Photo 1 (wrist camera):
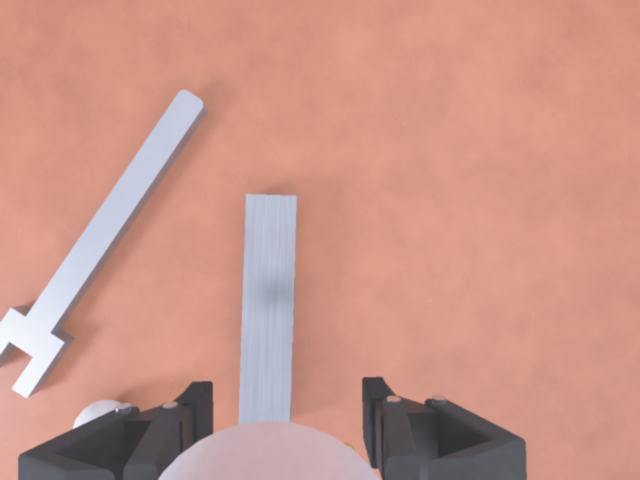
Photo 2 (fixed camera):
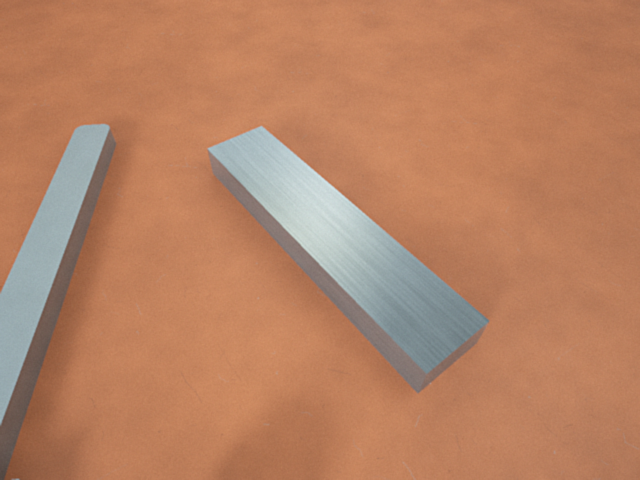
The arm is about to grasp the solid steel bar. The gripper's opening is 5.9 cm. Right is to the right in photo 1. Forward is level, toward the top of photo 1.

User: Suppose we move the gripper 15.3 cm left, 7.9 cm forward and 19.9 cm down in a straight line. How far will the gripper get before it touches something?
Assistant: About 22.7 cm
